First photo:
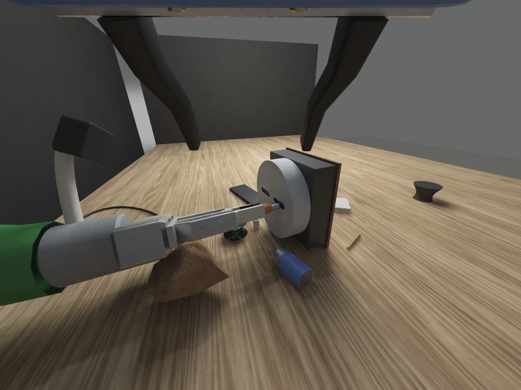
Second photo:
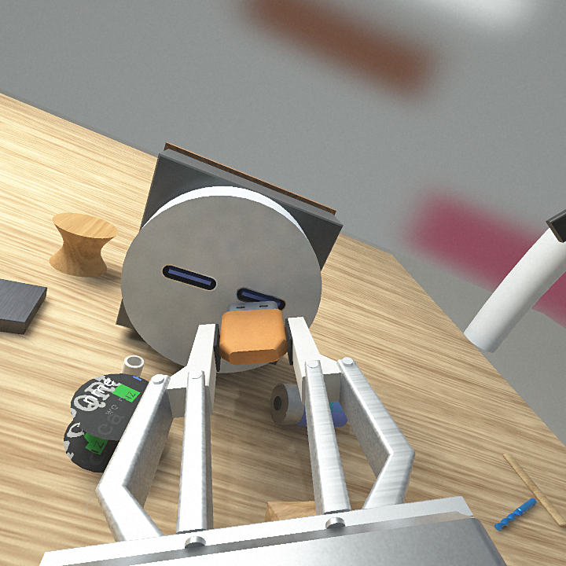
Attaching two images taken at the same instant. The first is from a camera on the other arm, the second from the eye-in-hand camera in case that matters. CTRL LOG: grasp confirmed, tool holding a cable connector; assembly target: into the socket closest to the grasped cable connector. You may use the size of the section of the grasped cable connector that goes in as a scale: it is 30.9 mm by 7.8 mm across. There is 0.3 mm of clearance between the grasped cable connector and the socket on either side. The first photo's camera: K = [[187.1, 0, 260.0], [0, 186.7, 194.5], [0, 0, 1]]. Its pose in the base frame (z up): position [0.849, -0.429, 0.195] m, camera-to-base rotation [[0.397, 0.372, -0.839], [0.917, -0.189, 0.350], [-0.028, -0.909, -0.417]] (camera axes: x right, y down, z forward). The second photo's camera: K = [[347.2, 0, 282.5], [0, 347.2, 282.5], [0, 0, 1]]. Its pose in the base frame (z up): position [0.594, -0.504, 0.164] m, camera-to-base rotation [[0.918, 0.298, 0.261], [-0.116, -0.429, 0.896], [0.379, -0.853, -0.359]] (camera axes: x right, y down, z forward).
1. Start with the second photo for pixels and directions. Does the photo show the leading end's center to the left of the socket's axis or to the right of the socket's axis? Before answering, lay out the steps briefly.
Leading end at [252, 307], socket at [261, 299]
Gap along the axis ≈ 3.5 mm
Pushed straight in, it lands at [252, 304]
Its miss has a component of 9.6 px to the left
Scale that way ≈ 1.62 px/mm
Offset = 9.6 / 1.62 = 5.9 mm
Answer: Left

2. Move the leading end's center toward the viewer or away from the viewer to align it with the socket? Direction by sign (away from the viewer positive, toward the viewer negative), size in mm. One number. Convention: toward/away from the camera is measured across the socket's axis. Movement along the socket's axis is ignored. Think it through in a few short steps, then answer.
The second photo: leading end at [252, 307], socket at [261, 299]
The first photo: leading end at [275, 205], socket at [278, 203]
Let g be the gap along the axis, d the offset away from the second photo's camera, and s the offset to the right in the second photo
s ≈ -5.9 mm
In the second photo it looks 3.9 mm out along the axis: 0.48 g + 0.88 d + 0.03 s = 3.9
In the first photo it looks 5.8 mm out along the axis: 0.9 g + 0.04 d - 0.43 s = 5.8
Solving: g = 3.5 mm, d = 2.7 mm
Answer: -2.7

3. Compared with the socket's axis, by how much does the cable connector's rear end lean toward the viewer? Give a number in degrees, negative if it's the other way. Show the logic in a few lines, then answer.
If it were straight, the cable connector would be seen about 29° from end-on
It's seen about 32° from end-on
Its rear end leans 32 - 29 = 3° away from the viewer, so its leading end points toward the viewer
Answer: -3

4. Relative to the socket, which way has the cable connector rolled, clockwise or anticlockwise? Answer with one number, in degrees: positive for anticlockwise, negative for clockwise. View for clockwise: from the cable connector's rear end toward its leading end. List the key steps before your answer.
Across its leading end, its midline runs from [227, 308] to [277, 305]
Matched to the socket, that would run from [228, 300] to [275, 314]
So it's rolled about 24° anticlockwise
Answer: 24

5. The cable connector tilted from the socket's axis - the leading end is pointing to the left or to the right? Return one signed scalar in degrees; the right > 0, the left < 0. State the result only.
1

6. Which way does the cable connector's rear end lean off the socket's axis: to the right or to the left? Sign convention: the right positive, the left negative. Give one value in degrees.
-1
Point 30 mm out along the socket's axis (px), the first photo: [259, 207]
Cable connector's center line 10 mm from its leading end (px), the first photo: [268, 207]
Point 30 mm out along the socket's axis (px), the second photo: [264, 325]
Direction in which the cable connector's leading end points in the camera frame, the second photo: [-0.09, -0.47, 0.88]
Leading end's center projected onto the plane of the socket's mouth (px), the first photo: [277, 205]
